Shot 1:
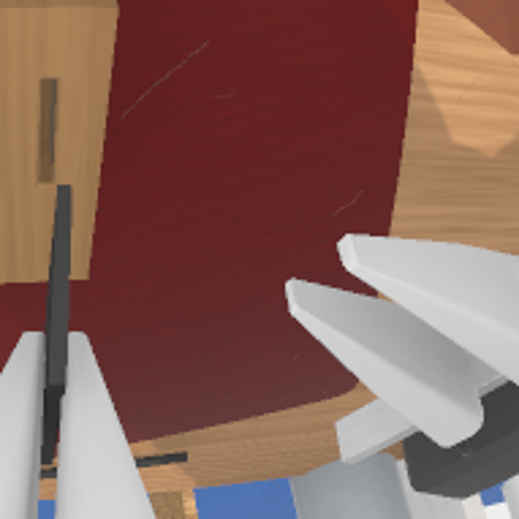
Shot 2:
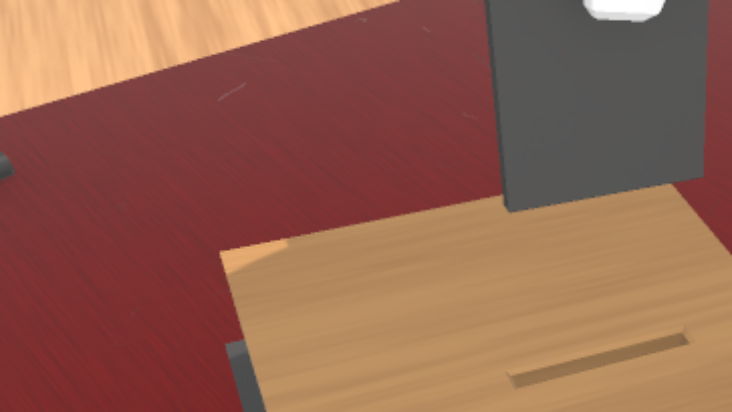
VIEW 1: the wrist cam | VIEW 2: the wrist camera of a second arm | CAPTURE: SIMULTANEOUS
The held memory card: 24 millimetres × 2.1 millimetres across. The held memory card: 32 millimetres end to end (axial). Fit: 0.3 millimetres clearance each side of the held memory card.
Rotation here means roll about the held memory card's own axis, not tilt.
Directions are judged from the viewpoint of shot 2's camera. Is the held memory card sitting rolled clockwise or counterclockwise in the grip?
Clockwise
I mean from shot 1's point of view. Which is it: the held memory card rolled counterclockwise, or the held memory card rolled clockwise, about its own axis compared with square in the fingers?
Clockwise
